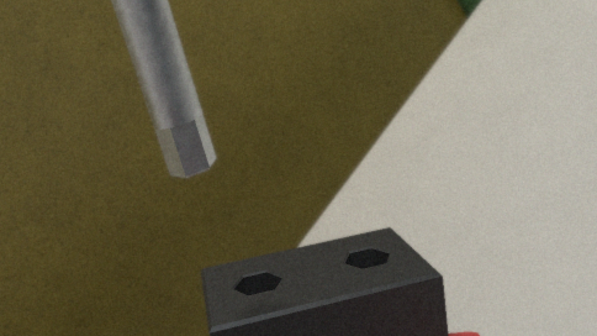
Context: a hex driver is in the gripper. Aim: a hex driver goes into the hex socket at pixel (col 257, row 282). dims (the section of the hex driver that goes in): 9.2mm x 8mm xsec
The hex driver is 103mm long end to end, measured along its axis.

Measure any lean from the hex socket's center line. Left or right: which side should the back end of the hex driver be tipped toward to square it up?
Right
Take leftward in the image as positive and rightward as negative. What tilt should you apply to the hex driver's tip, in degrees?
8°
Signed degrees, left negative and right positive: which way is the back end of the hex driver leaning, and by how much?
-8°
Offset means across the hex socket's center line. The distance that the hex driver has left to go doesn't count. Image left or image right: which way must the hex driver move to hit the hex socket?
Image right
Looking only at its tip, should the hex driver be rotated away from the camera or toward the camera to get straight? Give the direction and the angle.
Toward the camera, 4°
